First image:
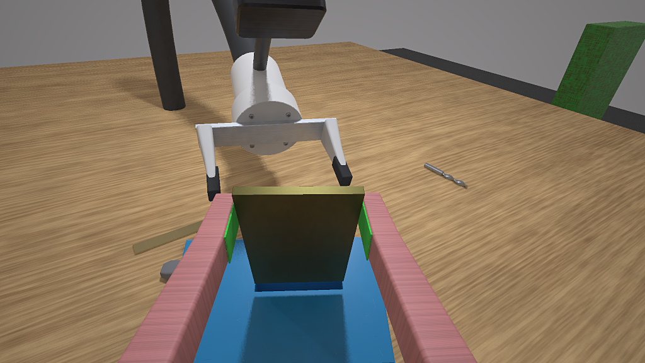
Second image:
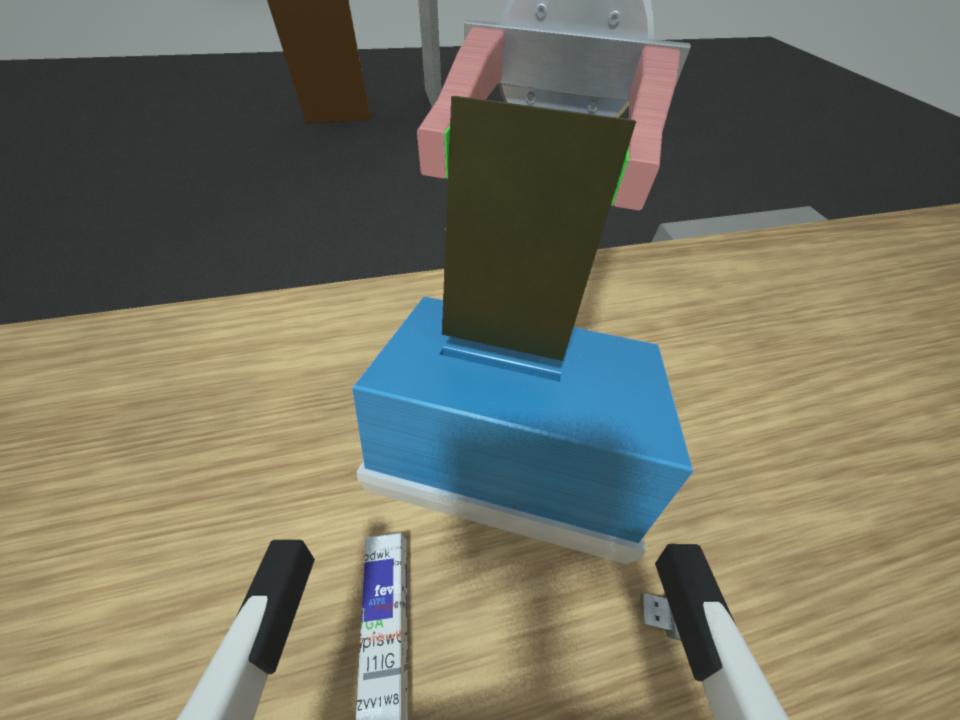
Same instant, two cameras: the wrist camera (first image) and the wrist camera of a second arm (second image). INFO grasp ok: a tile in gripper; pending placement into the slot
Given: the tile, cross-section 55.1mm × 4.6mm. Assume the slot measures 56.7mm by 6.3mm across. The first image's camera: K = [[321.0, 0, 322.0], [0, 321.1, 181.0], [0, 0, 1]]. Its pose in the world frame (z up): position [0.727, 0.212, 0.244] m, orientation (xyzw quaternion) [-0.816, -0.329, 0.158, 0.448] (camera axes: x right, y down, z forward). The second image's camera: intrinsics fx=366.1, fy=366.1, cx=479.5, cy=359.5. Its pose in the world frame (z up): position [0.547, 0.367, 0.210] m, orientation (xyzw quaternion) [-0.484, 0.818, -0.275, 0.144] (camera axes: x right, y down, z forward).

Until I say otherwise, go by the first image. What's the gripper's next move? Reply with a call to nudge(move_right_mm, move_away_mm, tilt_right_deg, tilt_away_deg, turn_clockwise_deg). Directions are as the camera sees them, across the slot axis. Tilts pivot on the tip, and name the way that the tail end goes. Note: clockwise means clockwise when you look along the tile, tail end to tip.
nudge(-0.3, 0.0, 0, 0, 0)
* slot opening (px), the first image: (299, 285)
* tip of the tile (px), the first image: (299, 278)
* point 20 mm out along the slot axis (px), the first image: (299, 272)
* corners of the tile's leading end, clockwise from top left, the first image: (255, 276), (342, 274), (343, 281), (254, 283)
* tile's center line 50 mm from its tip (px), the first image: (299, 237)
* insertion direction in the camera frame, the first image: [-0.05, 0.65, 0.76]
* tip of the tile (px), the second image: (502, 345)
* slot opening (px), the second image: (499, 363)
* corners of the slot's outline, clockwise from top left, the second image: (443, 346), (560, 372), (559, 381), (439, 354)
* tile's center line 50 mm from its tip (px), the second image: (520, 234)
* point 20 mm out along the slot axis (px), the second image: (505, 327)
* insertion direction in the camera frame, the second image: [-0.10, 0.78, 0.61]
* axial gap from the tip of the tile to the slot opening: 10.5 mm
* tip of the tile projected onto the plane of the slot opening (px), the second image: (499, 363)
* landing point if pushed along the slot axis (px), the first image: (299, 285)
